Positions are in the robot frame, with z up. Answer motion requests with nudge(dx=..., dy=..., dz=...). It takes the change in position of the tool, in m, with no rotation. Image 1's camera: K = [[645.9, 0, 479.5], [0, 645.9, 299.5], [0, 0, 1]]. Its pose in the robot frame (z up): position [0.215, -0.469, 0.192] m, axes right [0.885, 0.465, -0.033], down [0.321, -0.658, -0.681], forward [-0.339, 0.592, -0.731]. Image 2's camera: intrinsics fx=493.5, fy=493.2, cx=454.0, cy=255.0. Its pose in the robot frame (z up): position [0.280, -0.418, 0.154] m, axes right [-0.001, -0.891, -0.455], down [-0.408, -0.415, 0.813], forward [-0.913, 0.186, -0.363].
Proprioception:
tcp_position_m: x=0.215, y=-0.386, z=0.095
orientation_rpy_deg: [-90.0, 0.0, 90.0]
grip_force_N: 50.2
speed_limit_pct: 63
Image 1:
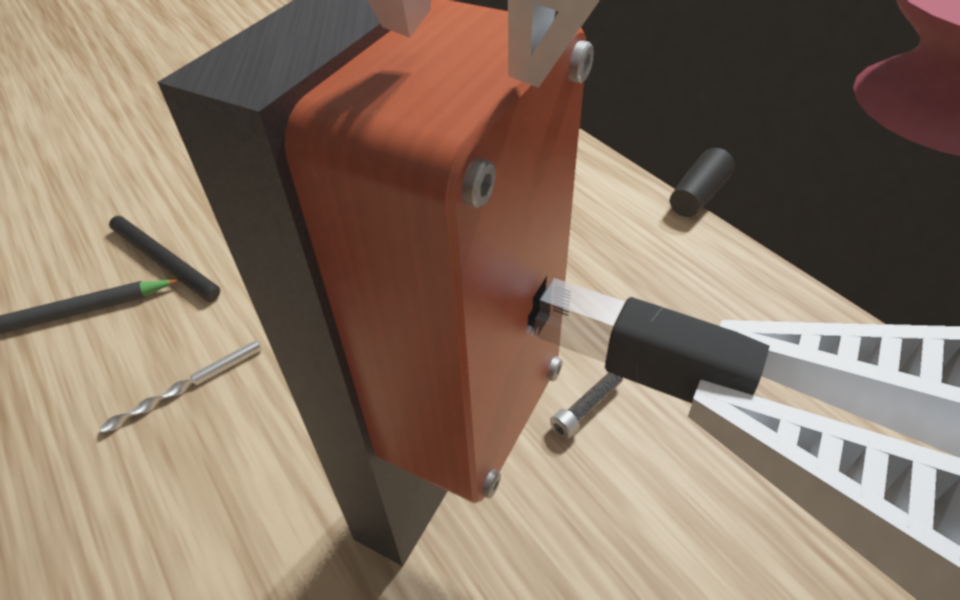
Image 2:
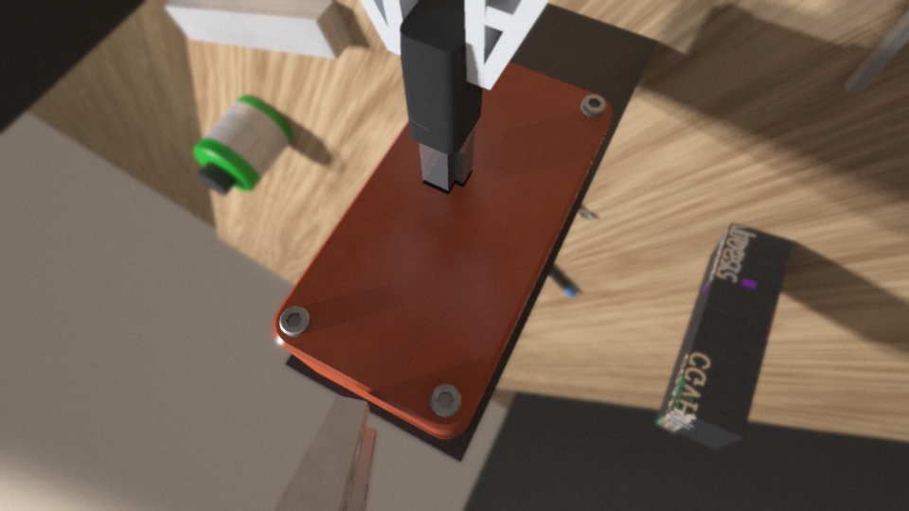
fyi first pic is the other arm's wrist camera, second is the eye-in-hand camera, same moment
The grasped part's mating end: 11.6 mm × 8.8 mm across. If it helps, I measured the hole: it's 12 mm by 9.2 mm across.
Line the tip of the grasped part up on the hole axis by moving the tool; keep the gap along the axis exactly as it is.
nudge(dx=0.000, dy=0.000, dz=0.000)
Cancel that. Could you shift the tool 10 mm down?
nudge(dx=0.000, dy=0.000, dz=-0.010)
